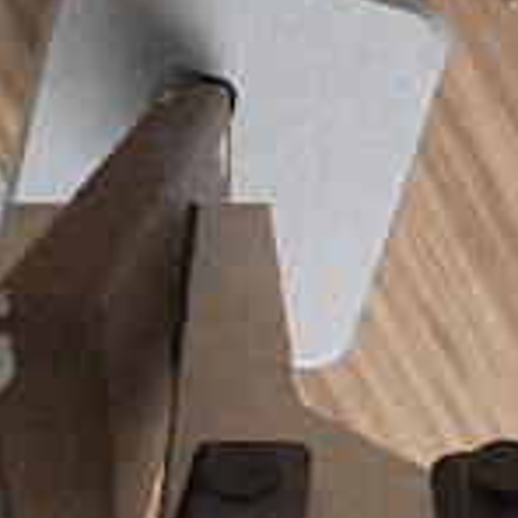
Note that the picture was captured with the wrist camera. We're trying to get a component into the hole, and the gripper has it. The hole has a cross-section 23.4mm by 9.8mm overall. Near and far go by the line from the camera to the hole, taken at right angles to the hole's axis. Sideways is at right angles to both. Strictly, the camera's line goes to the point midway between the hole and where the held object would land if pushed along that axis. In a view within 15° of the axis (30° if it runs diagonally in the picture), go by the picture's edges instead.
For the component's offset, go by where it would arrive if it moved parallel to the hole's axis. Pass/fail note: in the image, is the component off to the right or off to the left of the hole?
Off to the right
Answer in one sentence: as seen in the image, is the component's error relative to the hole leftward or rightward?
Its error is rightward.
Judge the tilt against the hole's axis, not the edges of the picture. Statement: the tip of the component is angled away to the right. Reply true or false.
true
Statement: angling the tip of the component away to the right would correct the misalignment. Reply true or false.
false
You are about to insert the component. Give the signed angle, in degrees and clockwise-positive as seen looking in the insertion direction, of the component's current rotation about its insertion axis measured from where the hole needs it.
-16°
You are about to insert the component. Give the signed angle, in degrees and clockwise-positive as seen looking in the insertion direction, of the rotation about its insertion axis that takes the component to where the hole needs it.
+16°
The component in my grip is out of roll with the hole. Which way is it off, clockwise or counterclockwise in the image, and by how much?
Counterclockwise, by 16°.
